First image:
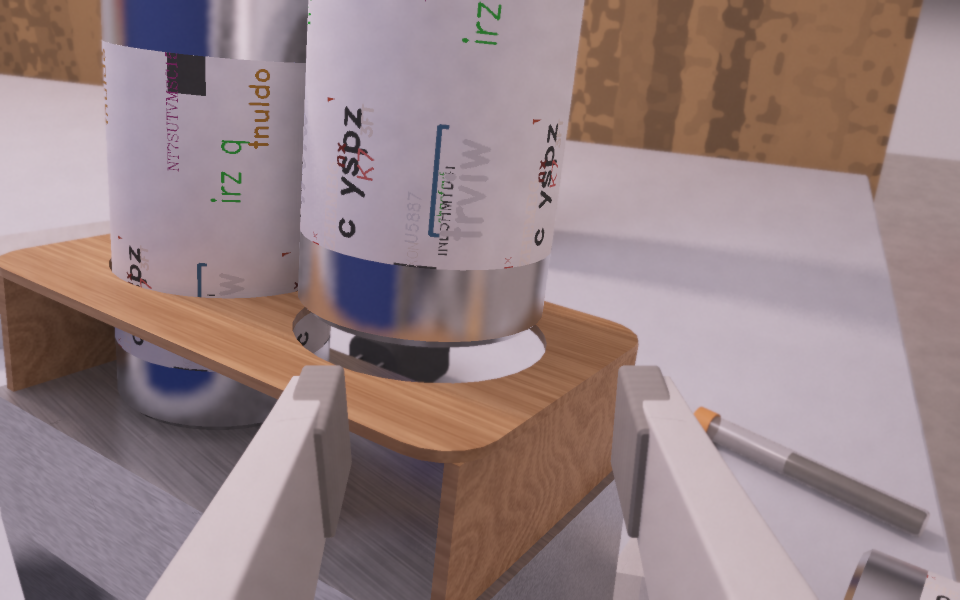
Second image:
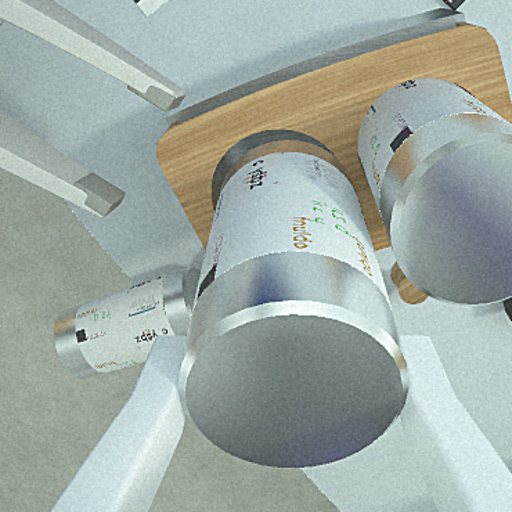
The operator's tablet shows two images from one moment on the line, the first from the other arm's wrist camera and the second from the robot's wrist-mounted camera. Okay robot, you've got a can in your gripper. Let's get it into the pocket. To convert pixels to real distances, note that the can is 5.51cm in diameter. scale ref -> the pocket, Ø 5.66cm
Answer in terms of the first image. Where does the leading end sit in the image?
(421, 305)
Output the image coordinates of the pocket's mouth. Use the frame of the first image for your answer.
(421, 328)
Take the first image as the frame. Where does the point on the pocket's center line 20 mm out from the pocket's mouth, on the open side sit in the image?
(428, 243)
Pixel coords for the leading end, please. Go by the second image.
(287, 202)
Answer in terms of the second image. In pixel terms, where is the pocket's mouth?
(279, 194)
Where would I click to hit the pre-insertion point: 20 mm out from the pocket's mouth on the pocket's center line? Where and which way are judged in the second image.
(278, 214)
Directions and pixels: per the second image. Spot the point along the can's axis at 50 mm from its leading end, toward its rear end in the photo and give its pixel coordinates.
(289, 265)
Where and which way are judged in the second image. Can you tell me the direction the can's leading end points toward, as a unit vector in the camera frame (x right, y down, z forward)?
[-0.02, -0.64, 0.77]
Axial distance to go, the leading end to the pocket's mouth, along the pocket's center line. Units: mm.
4.1 mm
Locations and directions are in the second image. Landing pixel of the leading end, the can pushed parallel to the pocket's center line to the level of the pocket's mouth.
(287, 198)
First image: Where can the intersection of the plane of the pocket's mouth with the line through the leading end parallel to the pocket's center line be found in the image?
(419, 322)
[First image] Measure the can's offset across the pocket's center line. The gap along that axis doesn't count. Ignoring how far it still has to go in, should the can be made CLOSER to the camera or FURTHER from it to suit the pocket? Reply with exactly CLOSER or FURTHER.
CLOSER
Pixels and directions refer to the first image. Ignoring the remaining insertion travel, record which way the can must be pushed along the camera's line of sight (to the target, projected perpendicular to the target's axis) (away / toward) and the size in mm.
Toward, 4.0 mm
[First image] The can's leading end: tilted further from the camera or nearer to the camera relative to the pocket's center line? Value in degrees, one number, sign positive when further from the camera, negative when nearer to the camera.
-1
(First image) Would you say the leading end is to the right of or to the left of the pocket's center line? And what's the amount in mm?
left, 0.5 mm
